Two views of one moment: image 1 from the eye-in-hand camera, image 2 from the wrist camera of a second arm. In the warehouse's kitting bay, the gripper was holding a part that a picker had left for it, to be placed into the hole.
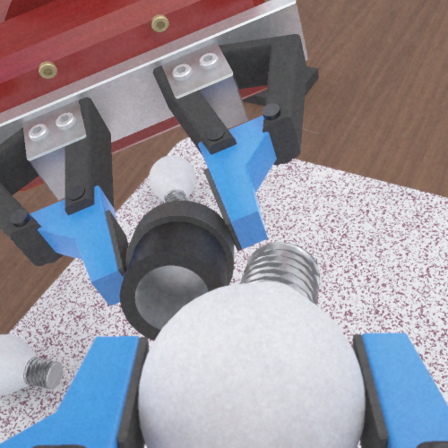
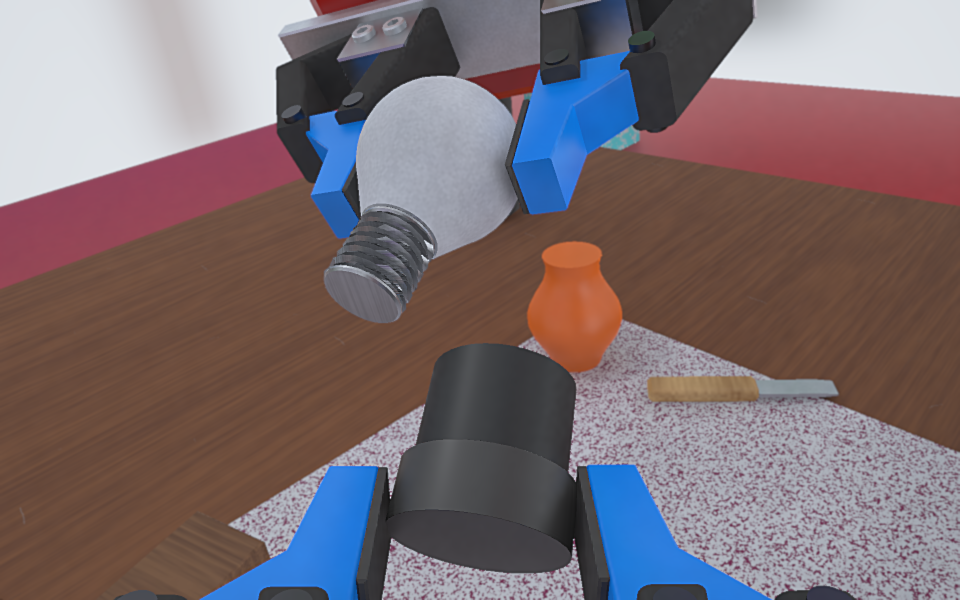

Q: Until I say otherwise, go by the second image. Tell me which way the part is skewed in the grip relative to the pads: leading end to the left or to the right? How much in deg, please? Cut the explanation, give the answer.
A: 11° left
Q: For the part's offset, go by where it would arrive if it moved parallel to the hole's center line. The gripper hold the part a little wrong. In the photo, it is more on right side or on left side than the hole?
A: Left side
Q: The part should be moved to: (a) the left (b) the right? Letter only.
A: b
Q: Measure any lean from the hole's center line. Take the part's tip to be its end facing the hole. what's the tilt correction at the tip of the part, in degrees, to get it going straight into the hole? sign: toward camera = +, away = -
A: +2°
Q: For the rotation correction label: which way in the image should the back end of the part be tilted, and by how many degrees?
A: Left, 12°
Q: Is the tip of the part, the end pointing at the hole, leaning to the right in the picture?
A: No
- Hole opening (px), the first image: (172, 299)
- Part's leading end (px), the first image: (283, 273)
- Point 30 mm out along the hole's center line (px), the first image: (151, 397)
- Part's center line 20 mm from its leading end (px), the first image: (265, 342)
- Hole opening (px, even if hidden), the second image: (504, 382)
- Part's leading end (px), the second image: (361, 297)
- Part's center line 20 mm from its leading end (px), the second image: (414, 209)
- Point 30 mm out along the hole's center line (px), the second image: (529, 231)
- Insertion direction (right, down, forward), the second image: [-0.16, 0.81, -0.57]
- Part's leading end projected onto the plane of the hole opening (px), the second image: (343, 350)
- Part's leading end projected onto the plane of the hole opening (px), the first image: (280, 249)
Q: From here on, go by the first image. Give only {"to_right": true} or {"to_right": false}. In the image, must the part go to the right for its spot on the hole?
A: {"to_right": false}
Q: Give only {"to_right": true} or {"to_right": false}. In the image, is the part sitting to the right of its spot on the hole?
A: {"to_right": true}
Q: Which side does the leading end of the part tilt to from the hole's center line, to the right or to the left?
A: Right
